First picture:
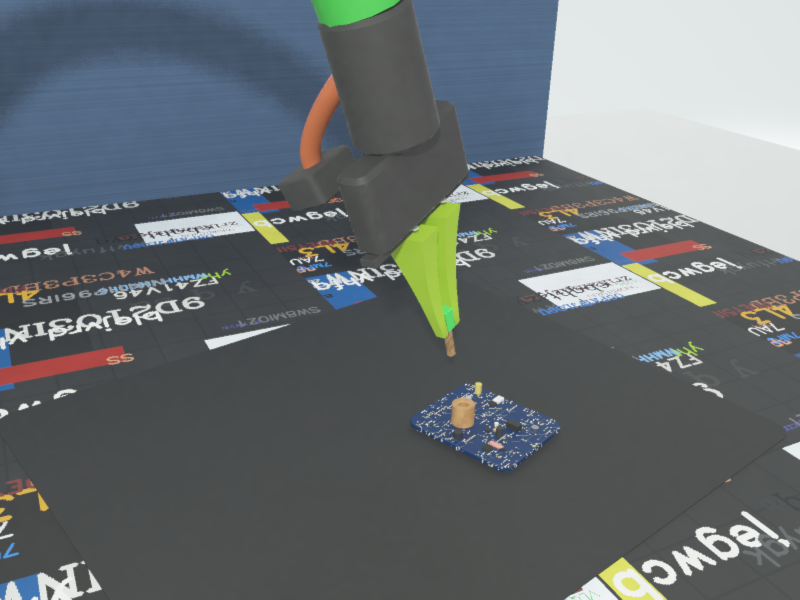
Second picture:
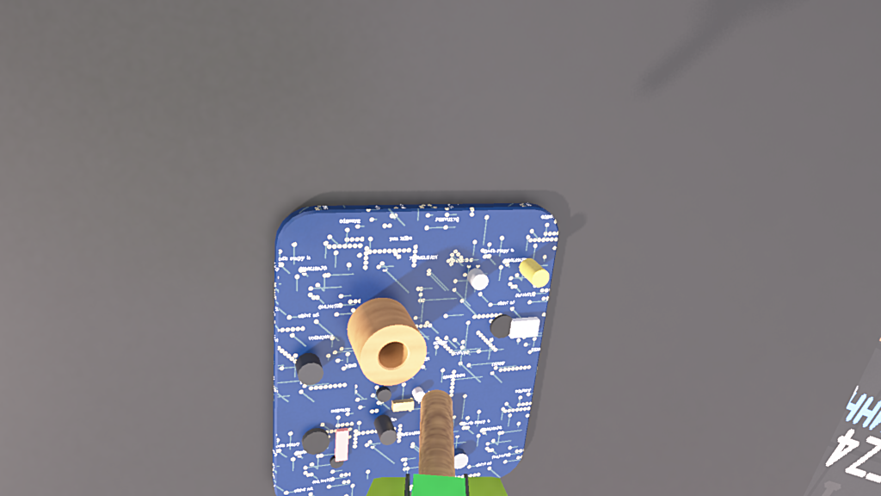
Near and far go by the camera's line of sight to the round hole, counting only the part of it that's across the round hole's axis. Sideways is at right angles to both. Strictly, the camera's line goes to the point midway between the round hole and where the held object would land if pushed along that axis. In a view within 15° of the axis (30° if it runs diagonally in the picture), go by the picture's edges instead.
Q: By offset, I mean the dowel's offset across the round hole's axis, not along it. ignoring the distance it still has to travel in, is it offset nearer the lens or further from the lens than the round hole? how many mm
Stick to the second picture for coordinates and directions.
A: nearer the lens, 12.3 mm
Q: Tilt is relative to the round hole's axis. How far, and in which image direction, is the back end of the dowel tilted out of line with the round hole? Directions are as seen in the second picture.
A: 16.5° to the left
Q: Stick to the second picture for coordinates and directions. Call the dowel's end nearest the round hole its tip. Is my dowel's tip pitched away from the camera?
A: Yes.
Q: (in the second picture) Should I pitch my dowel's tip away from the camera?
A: No.
